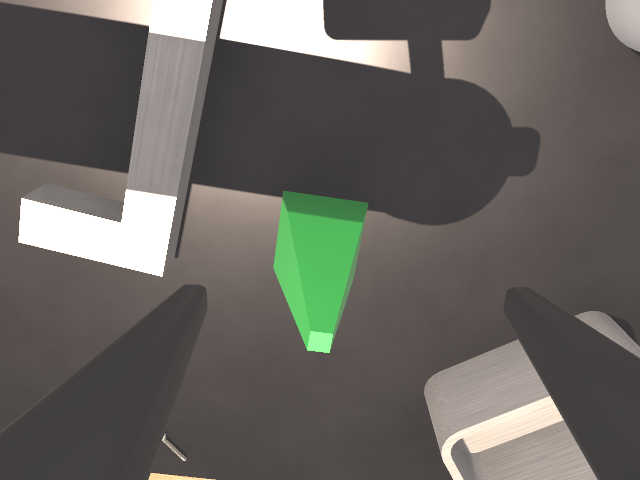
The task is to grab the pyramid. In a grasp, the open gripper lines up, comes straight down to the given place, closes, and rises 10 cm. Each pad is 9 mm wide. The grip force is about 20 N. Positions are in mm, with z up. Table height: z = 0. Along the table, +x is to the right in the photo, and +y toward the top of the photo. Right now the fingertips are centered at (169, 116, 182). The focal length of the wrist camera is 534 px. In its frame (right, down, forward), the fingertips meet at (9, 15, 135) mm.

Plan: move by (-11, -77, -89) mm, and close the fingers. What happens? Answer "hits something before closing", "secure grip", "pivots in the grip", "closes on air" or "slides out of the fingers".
closes on air

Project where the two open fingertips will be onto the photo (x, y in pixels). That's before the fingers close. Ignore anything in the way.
(234, 352) and (397, 353)

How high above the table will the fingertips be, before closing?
93 mm

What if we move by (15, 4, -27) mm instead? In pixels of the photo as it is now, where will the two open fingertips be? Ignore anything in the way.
(273, 242) and (526, 244)

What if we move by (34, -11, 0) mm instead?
(343, 335) and (631, 337)

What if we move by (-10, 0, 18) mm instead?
(146, 338) and (485, 340)

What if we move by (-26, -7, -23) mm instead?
(135, 282) and (388, 284)
